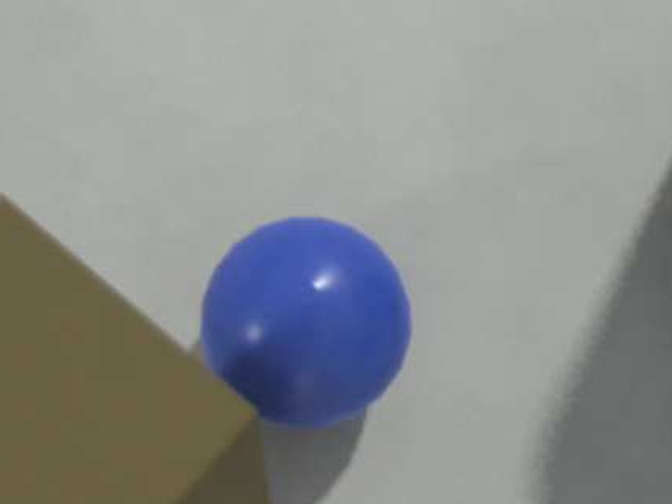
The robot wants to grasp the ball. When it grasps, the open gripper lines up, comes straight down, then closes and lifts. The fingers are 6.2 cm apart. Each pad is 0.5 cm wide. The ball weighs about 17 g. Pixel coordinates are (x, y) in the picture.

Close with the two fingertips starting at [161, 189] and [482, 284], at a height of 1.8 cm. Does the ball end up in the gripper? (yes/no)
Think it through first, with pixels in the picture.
Way in: clear.
The fingers overlap it by 1.3 cm from their tips.
They meet a corner or a slope.
That's too steep for friction to hold.
Answer: no
